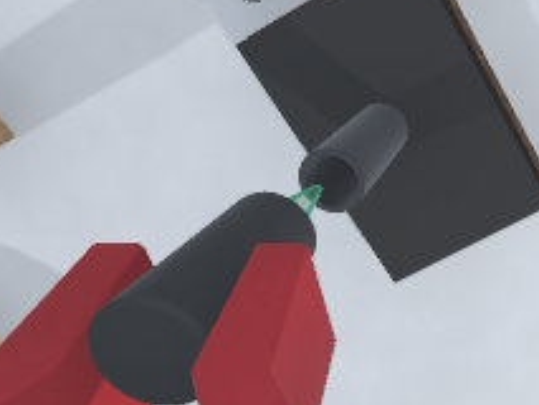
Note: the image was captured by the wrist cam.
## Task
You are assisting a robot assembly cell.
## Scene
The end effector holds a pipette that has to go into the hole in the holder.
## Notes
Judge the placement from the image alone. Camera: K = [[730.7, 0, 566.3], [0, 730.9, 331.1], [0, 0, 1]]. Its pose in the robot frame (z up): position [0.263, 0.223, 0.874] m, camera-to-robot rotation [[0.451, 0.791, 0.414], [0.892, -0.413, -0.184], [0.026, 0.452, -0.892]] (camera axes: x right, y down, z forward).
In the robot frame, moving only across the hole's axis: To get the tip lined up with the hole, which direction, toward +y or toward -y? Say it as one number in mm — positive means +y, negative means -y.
-0.7
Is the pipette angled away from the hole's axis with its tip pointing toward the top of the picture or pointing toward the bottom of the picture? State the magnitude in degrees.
0°
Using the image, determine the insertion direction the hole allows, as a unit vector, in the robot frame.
[0.00, 0.00, -1.00]
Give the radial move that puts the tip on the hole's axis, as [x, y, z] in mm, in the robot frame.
[1.4, -0.7, 0.0]
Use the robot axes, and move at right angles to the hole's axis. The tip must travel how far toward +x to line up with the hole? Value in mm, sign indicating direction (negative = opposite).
1.4
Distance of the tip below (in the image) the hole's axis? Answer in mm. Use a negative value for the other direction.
-1.5
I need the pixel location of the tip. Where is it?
[318, 188]
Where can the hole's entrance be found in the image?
[331, 181]
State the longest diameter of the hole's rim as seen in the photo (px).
56
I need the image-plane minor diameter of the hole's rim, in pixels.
49
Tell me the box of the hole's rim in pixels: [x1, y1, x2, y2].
[304, 155, 358, 207]
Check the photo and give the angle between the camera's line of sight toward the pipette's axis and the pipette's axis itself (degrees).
23
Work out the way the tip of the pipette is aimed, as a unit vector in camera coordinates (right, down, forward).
[-0.03, -0.45, 0.89]
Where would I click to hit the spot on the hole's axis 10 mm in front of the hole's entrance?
[320, 192]
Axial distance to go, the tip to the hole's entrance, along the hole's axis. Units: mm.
11.4 mm
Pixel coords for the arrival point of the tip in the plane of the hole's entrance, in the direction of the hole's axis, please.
[330, 175]
